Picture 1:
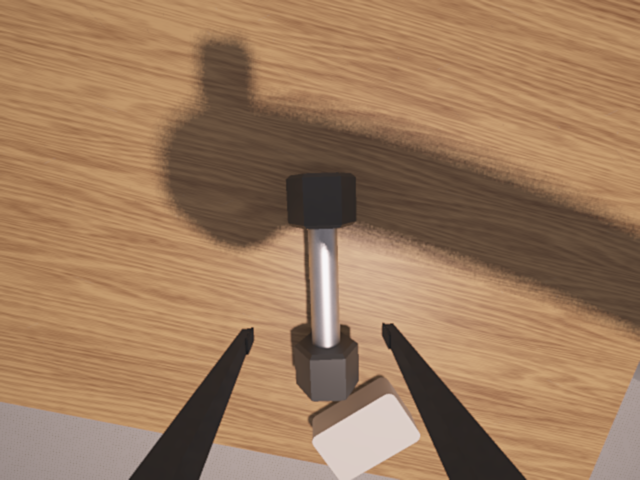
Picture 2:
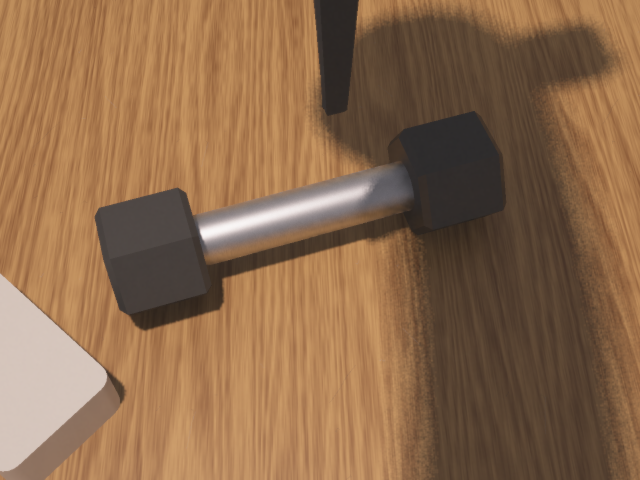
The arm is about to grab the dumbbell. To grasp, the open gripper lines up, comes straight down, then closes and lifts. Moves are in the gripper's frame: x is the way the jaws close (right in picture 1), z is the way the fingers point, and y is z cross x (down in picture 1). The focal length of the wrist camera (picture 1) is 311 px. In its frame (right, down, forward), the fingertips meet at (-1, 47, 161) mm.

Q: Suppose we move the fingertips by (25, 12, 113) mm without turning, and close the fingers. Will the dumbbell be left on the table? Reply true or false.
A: false

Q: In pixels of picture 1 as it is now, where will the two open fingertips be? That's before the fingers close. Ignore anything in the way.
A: (307, 287) and (382, 284)

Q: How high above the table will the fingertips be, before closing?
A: 10 mm
